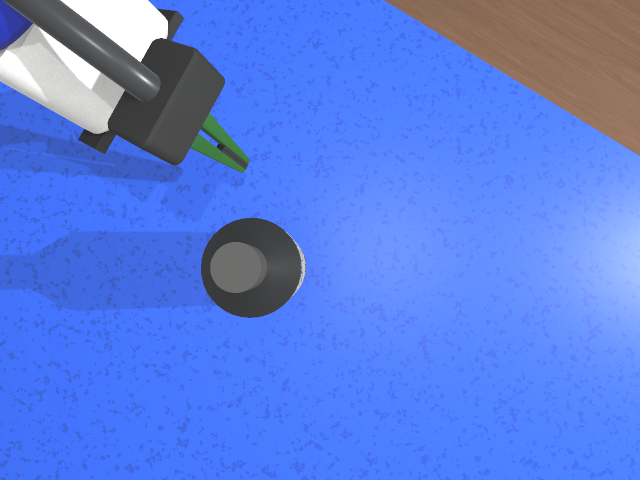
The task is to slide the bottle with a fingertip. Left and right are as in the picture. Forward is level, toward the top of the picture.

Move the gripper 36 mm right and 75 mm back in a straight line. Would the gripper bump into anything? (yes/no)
yes
